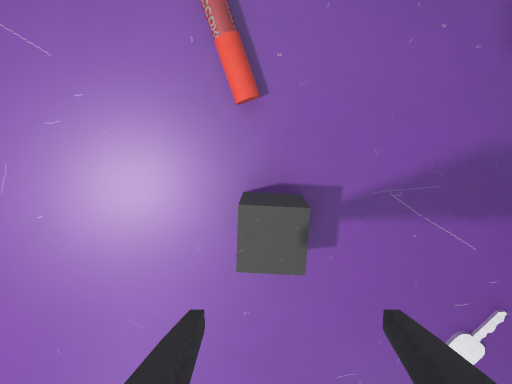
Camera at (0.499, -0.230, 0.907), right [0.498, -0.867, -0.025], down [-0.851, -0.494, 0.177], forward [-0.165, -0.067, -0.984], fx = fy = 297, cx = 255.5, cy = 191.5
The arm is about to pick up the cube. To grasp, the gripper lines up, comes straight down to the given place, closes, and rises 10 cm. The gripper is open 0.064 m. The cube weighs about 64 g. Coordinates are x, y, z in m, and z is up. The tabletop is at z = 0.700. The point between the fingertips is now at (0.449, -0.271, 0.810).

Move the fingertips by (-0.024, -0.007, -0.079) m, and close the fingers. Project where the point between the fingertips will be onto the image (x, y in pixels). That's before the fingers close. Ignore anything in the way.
(271, 279)

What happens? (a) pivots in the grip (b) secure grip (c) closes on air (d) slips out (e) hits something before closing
c

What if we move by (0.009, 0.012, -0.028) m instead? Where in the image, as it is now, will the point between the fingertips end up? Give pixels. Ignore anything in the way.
(274, 253)

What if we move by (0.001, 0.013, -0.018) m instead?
(263, 276)

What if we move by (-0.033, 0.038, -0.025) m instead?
(178, 302)

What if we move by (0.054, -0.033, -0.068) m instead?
(380, 199)
